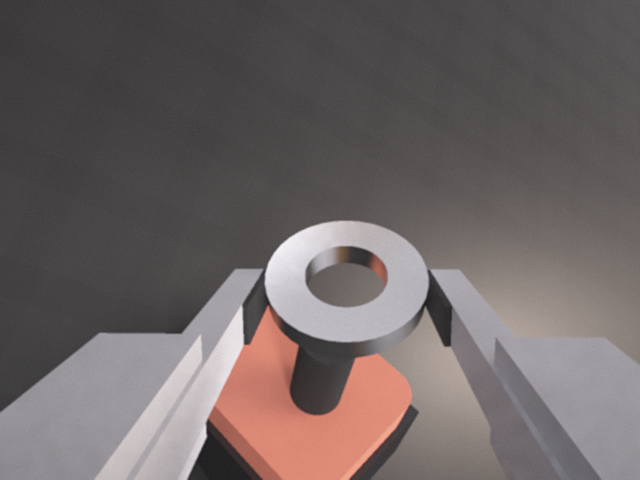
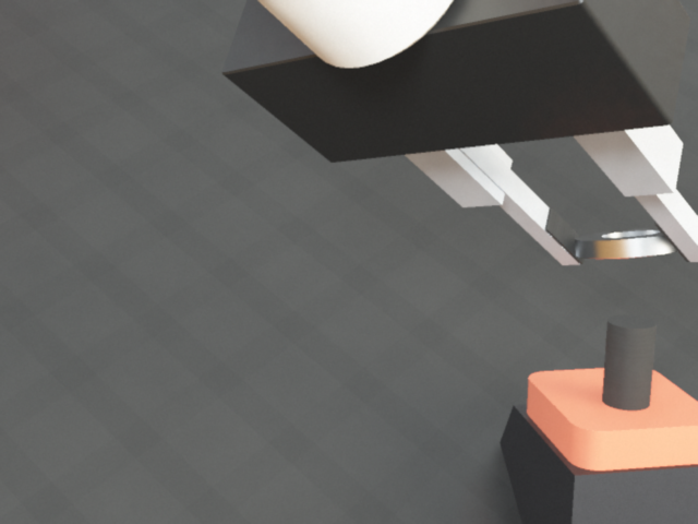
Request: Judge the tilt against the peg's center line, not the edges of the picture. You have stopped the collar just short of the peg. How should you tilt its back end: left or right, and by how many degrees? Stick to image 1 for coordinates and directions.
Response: Right, 11°

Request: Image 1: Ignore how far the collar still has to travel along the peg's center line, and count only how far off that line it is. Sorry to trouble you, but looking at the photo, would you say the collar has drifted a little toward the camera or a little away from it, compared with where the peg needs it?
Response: toward
